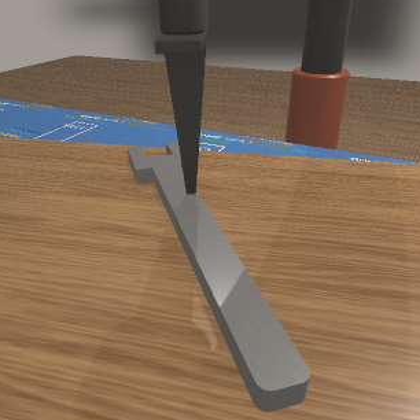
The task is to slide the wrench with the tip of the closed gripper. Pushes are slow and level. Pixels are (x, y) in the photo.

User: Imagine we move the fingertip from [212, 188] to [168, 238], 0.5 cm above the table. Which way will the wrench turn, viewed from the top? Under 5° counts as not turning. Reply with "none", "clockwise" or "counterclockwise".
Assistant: none
